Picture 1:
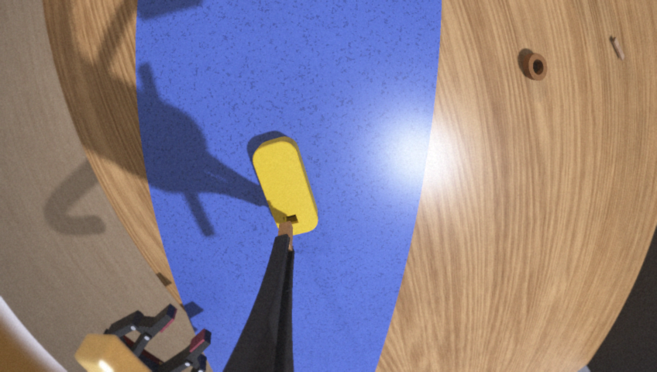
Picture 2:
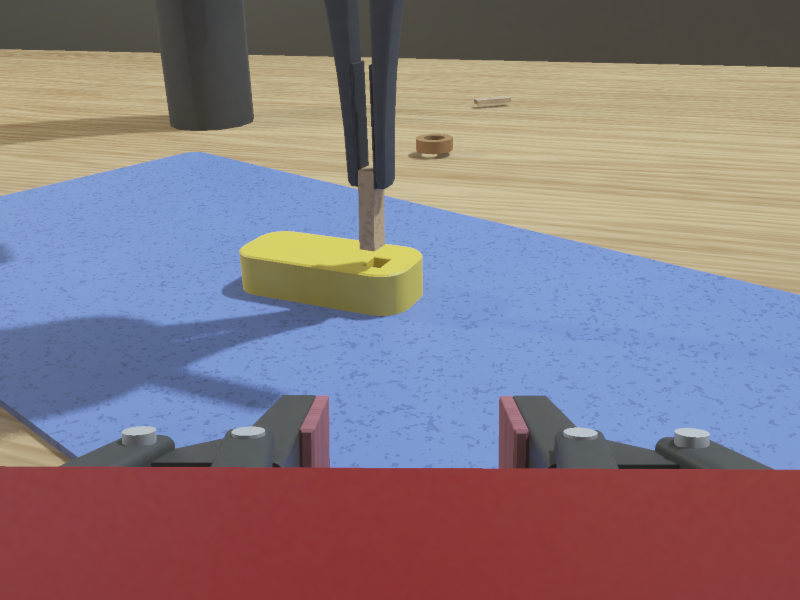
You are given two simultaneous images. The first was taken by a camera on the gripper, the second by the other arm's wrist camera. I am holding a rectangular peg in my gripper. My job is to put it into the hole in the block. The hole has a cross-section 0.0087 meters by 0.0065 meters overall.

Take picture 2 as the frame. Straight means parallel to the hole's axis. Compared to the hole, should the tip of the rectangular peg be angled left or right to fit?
Right.
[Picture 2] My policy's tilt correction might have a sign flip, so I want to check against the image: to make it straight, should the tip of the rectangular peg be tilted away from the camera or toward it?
The tip should be tilted away from the camera.
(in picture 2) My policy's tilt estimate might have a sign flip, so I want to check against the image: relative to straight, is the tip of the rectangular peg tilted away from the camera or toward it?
The tip is tilted toward the camera.
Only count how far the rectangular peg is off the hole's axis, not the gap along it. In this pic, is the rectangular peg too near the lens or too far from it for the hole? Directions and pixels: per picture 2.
Too near
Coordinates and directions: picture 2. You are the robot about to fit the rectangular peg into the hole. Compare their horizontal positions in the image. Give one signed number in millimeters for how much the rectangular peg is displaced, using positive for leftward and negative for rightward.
+1.3 mm
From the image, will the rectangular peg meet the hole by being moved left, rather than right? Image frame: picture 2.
No
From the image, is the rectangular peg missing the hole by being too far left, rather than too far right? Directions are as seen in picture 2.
Yes
